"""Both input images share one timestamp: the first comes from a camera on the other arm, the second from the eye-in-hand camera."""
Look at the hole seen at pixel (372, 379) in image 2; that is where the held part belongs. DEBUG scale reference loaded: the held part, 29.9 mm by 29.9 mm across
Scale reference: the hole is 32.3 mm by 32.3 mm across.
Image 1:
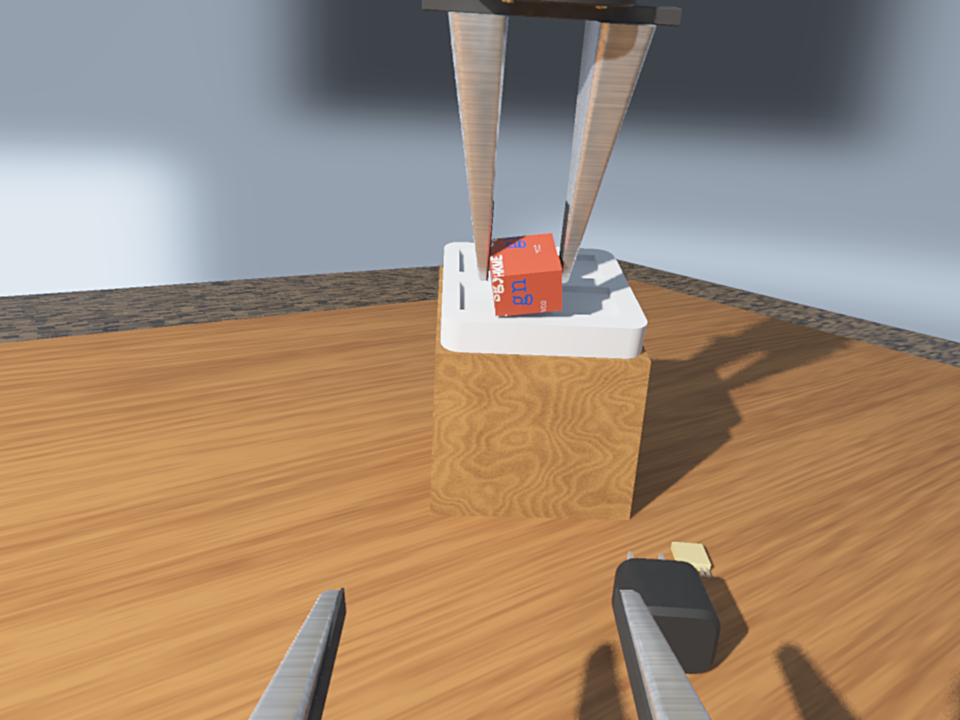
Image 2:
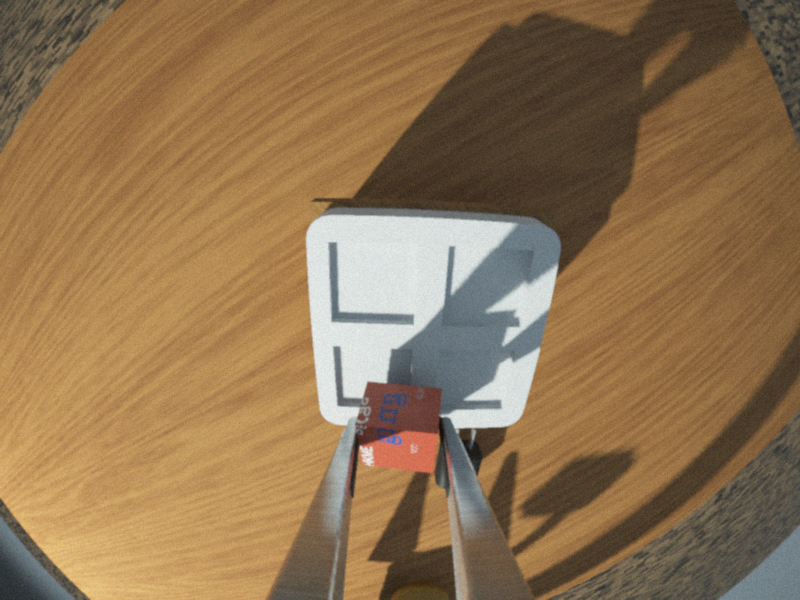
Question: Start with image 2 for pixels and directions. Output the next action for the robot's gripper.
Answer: Swing the held part's tail end 8° right and 12° towards the camera, pivoting on its leading end. Twist it 2° clockwise, as seen from its tail end. Shift the held part 14 mm left and 9 mm towards the camera. Then push it straight in.

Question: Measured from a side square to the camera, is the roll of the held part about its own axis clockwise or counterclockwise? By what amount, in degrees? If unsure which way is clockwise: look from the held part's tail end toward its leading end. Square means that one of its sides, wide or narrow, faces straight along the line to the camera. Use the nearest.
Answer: 6° counterclockwise

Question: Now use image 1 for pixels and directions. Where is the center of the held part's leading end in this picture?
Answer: x=524, y=293

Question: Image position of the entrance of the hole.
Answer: x=493, y=296

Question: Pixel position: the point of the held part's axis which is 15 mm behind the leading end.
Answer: x=523, y=266

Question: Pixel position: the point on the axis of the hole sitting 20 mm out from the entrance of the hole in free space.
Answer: x=496, y=257

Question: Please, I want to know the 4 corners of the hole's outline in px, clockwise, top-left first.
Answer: x=459, y=280, x=523, y=283, x=529, y=312, x=459, y=309

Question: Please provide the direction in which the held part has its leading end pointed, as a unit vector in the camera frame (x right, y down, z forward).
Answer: [0.07, 0.74, 0.67]

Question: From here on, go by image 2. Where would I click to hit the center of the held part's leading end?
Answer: x=404, y=407

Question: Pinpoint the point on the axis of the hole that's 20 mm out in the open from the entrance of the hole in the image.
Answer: x=369, y=410

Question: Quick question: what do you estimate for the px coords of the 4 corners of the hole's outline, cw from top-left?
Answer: x=332, y=345, x=412, y=348, x=408, y=409, x=337, y=406

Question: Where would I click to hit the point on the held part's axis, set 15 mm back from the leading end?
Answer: x=399, y=436

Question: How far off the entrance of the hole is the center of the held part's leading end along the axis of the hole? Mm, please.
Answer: 6 mm

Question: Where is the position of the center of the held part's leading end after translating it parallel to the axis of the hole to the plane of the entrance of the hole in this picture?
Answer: x=404, y=398

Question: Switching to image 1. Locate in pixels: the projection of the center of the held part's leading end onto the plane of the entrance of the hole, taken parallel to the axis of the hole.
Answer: x=523, y=306

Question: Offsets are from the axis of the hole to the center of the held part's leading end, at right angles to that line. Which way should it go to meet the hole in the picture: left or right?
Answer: Left

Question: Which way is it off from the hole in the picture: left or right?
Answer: Right
